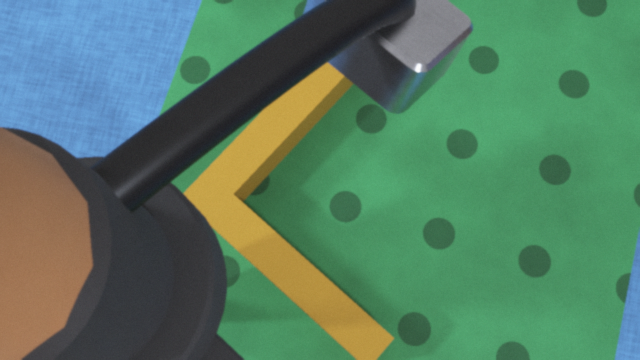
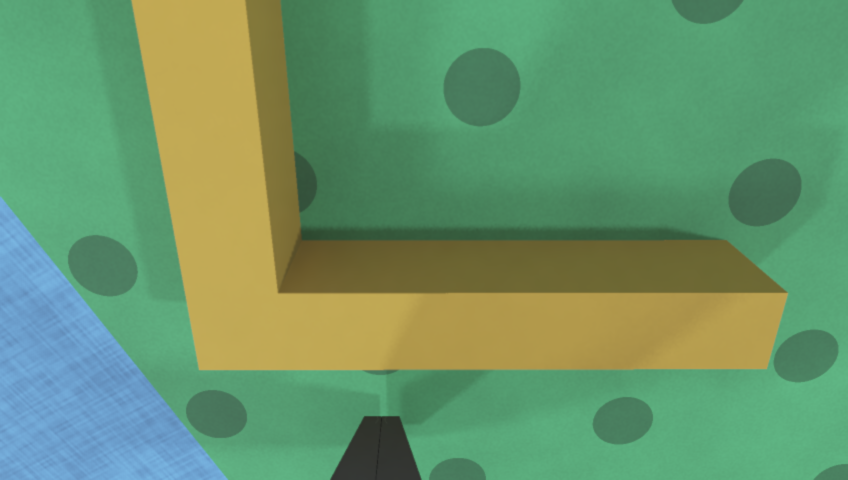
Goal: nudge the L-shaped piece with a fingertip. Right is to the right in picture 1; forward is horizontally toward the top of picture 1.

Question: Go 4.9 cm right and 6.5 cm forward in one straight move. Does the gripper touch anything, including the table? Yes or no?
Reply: Yes
